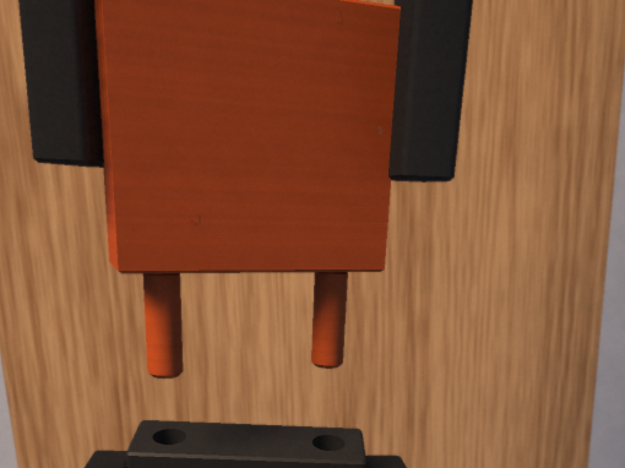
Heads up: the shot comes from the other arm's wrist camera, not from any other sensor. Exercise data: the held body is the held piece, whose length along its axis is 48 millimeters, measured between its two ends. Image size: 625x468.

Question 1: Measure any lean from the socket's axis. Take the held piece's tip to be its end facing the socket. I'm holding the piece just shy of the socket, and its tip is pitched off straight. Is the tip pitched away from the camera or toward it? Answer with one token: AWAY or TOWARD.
TOWARD
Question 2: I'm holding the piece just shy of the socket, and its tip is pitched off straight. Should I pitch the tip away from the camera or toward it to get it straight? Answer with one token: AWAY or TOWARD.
AWAY
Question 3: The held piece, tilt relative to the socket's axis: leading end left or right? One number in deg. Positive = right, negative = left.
0
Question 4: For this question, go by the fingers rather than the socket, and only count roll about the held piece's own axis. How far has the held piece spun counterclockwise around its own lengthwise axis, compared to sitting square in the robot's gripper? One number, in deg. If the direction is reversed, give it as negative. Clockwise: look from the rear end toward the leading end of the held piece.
21
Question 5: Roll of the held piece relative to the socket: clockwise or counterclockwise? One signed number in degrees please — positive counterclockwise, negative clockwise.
21
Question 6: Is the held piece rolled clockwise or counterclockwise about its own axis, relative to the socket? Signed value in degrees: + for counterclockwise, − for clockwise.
21
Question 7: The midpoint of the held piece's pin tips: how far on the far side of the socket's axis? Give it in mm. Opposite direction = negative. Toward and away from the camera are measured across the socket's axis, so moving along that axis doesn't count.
0.0
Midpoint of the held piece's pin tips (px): (249, 370)
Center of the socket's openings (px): (249, 439)
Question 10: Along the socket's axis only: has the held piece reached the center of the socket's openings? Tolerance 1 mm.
No
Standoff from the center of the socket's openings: 11.6 mm
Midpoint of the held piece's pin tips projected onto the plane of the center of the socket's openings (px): (249, 439)
